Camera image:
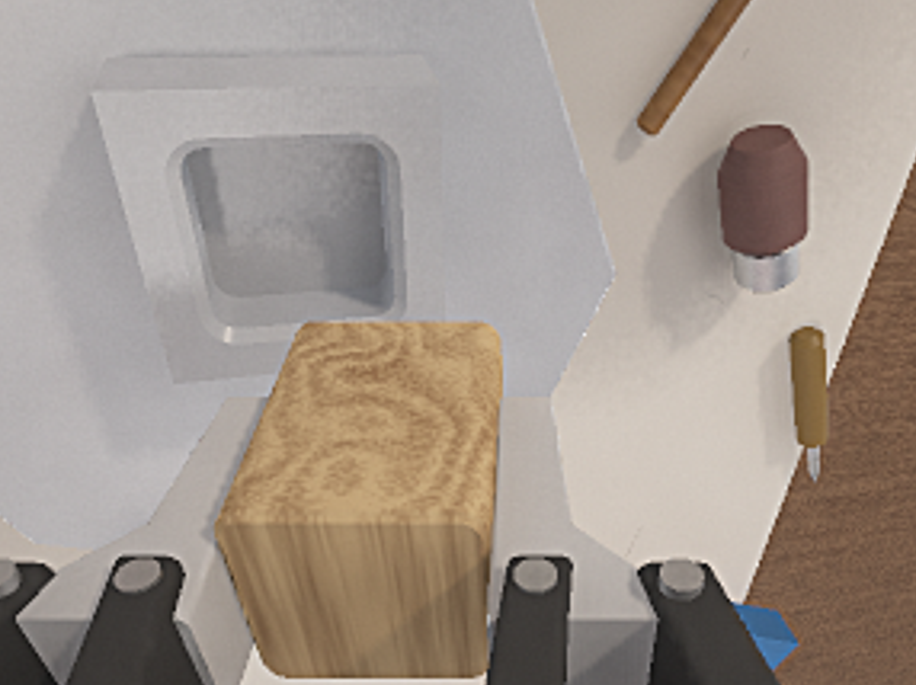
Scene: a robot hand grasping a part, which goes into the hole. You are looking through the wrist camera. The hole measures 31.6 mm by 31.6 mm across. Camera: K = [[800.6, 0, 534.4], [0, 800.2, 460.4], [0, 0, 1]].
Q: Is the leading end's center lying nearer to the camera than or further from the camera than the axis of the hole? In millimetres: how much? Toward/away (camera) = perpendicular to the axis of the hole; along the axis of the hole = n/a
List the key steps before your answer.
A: Leading end at (407, 402), hole at (297, 245)
Gap along the axis ≈ 26.0 mm
Pushed straight in, it lands at (385, 320)
Its miss has a component of 88.0 px further from the camera
Scale that way ≈ 5.24 px/mm
Offset = 88.0 / 5.24 = 16.8 mm
Answer: further, 16.8 mm
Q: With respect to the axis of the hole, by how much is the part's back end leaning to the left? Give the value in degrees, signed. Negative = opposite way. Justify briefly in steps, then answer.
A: Leading end at (407, 402)
30 mm back along its center line: (379, 538)
If it were straight, that would be at (442, 532)
The difference has a component of 62.4 px to the left
At about 7.71 px/mm, that's 62.4 / 7.71 = 8.1 mm
Its back end leans asin(8.1 / 30) = 16° that way, so its leading end points to the right
Answer: 16
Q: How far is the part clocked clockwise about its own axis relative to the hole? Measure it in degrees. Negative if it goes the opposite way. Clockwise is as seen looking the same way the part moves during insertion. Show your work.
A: Across its leading end, its midline runs from (316, 402) to (498, 402)
Matched to the hole, that would run from (316, 398) to (498, 406)
So it's rolled about 3° anticlockwise
Answer: -3
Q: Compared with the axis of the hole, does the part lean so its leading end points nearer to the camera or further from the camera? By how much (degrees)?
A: further, 1°
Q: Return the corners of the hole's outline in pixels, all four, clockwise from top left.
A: (173, 153), (386, 145), (397, 320), (216, 336)
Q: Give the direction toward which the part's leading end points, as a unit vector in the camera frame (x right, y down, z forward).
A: [0.00, -0.65, 0.76]
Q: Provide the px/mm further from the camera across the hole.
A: 5.7
